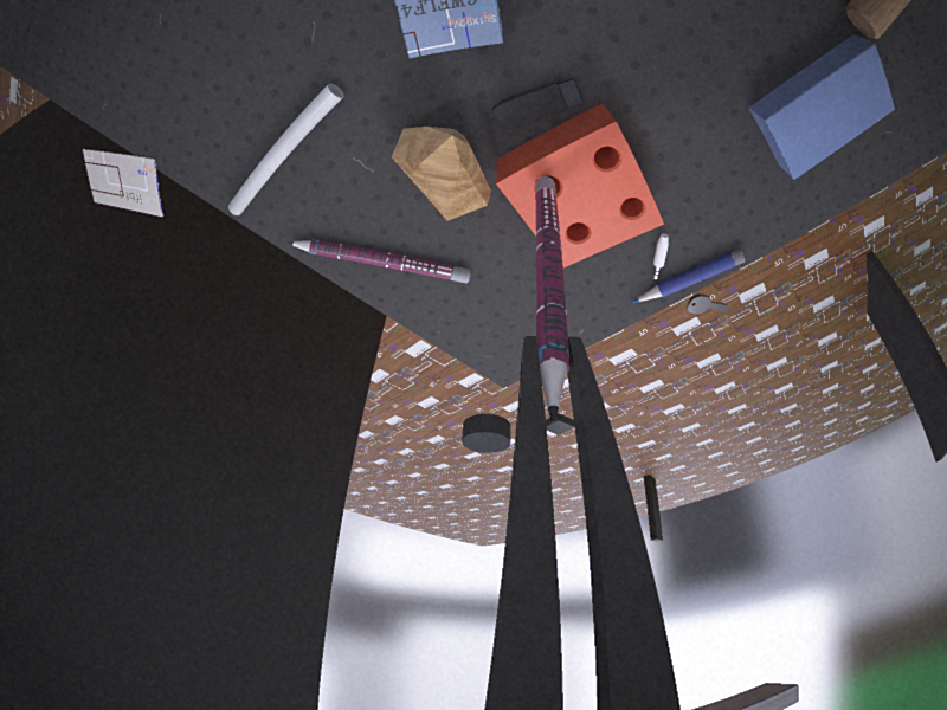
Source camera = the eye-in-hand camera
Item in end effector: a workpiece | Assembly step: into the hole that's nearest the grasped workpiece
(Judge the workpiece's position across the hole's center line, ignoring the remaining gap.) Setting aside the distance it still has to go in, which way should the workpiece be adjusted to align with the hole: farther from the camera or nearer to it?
Farther
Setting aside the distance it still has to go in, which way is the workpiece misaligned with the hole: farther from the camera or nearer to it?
Nearer
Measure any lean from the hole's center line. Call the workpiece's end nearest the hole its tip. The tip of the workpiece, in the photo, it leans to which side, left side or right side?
right
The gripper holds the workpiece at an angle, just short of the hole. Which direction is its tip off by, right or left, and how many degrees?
Right, 3 degrees
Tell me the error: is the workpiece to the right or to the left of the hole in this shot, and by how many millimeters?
To the left, 1.4 millimeters
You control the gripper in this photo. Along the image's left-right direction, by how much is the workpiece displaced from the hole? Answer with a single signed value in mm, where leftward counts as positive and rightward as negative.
+1.4 mm
